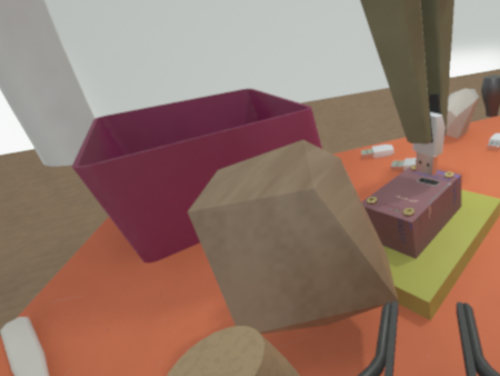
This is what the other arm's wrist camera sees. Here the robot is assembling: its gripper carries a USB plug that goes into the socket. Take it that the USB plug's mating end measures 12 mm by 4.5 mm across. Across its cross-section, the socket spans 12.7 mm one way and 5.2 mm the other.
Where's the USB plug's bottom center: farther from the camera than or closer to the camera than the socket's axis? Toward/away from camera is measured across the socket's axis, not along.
closer

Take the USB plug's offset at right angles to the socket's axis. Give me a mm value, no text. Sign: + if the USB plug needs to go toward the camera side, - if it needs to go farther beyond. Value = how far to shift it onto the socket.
-2

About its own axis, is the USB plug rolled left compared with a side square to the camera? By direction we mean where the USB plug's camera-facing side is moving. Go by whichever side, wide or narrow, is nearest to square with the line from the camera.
yes

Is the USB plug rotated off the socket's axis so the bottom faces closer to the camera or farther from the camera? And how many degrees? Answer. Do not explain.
2° closer

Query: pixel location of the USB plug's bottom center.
(425, 171)

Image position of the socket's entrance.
(428, 181)

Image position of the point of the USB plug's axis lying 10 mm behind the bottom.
(426, 155)

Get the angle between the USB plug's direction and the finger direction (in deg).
13

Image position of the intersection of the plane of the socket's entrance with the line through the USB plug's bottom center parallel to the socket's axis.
(426, 183)

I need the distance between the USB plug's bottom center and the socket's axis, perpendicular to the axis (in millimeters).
3
